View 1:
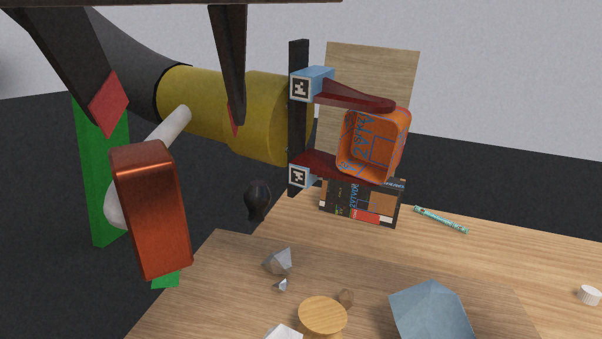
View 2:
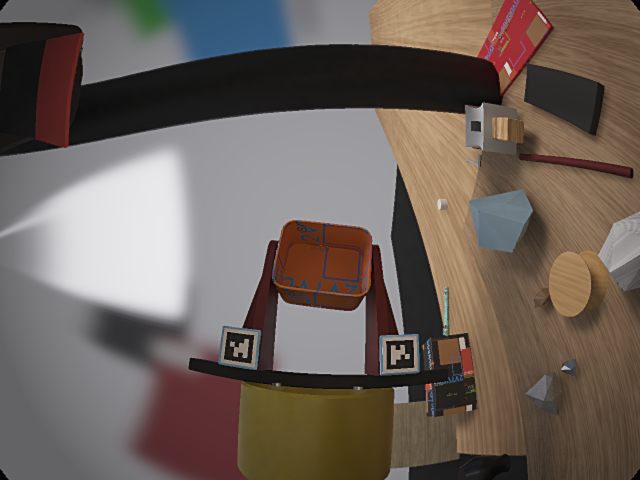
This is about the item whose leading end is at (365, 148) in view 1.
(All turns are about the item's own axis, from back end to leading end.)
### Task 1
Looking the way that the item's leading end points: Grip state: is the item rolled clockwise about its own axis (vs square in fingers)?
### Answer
no
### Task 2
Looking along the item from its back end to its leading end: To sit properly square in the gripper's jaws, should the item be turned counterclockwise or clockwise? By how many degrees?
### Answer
clockwise, 5°
